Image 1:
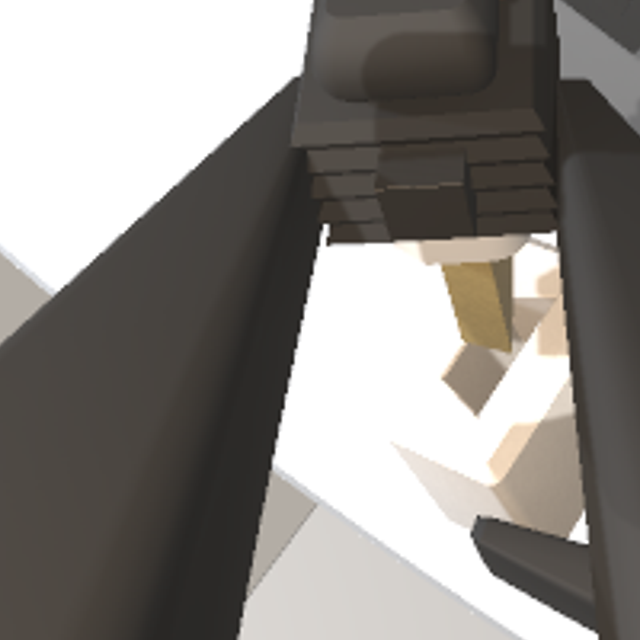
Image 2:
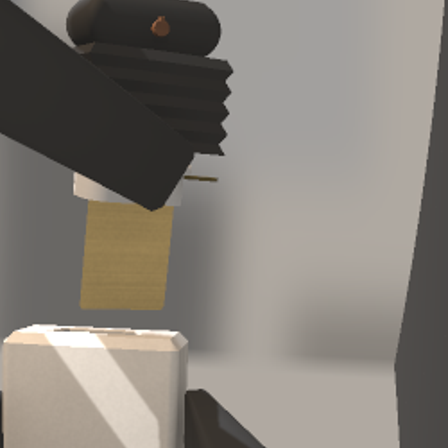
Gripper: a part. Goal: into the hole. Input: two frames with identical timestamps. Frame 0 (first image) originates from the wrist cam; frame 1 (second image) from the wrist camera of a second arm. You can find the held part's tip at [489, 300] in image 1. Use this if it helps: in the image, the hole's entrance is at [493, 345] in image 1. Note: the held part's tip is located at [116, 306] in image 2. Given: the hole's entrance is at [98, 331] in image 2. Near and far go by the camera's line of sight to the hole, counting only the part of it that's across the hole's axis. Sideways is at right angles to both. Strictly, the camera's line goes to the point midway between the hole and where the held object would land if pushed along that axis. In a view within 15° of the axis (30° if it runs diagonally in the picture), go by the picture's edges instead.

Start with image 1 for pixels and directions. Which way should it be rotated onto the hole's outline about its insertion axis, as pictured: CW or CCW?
CW
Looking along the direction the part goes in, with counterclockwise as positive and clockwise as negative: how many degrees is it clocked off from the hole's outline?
32°
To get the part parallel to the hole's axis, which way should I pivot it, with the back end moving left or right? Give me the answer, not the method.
left
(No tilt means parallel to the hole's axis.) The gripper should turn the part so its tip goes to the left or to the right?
So the tip goes to the right.
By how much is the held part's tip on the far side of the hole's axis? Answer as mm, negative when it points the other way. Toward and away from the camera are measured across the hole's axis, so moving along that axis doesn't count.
+2.9
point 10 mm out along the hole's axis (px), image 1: [470, 303]
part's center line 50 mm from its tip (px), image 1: [420, 19]
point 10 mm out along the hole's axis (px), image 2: [99, 280]
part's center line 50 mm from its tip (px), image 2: [140, 54]
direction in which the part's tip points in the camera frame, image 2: [-0.09, 0.98, 0.18]
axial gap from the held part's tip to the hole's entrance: 5.1 mm
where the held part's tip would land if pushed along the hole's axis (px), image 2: [116, 331]
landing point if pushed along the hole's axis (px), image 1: [500, 321]
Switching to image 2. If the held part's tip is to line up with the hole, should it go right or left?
left
